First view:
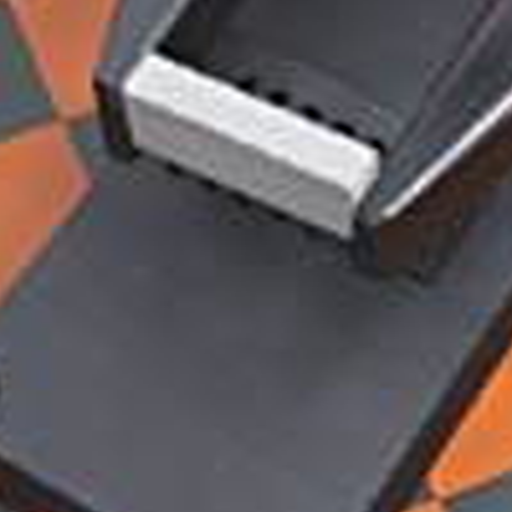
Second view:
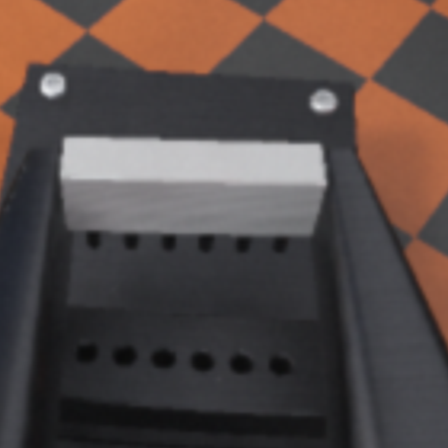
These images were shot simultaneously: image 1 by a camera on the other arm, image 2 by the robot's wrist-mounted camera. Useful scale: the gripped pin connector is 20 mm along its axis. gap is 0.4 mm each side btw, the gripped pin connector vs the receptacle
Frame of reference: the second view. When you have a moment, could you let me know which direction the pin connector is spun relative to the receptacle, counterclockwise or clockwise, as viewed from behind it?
Counterclockwise
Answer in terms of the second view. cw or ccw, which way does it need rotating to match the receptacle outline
cw
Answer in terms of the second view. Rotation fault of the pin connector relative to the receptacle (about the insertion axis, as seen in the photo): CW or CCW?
CCW
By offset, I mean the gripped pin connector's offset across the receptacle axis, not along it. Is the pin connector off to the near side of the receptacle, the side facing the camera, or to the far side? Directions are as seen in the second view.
far
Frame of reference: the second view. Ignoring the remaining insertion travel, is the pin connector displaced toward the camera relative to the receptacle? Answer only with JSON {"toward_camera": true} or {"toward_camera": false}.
{"toward_camera": false}
